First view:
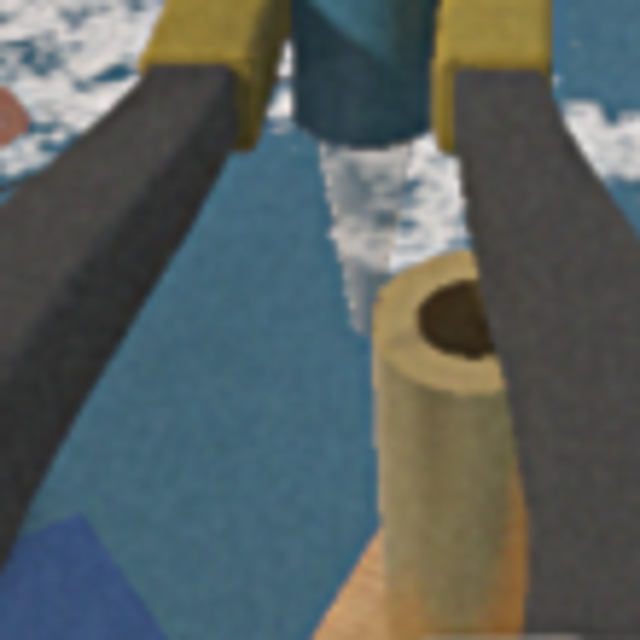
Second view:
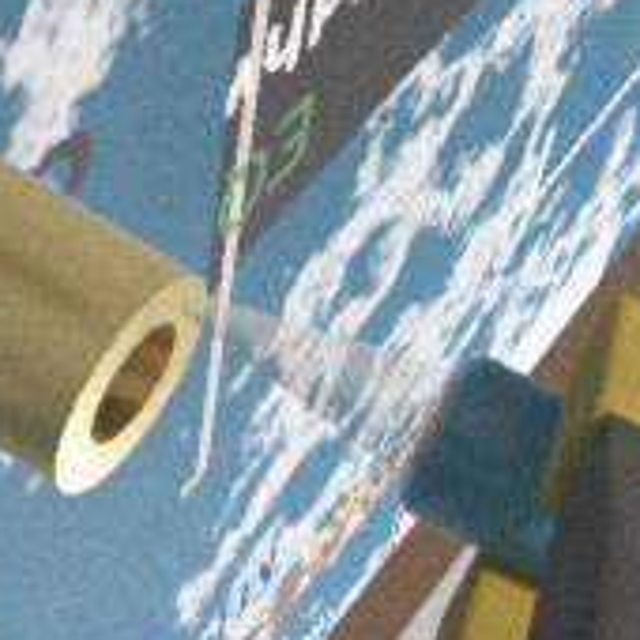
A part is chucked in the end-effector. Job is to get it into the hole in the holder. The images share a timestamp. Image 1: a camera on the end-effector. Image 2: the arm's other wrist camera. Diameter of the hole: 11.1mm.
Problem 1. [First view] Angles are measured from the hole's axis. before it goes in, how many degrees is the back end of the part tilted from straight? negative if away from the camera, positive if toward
-15.6°

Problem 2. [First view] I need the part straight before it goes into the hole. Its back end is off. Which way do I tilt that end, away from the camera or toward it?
Toward the camera.

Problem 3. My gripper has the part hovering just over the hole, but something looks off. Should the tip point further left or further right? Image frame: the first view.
Further right.

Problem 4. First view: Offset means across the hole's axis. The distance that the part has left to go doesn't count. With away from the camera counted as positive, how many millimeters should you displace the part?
3.8 mm

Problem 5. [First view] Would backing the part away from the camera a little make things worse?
No

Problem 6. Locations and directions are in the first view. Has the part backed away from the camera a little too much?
No

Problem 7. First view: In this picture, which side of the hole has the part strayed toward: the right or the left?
It has strayed toward the left.
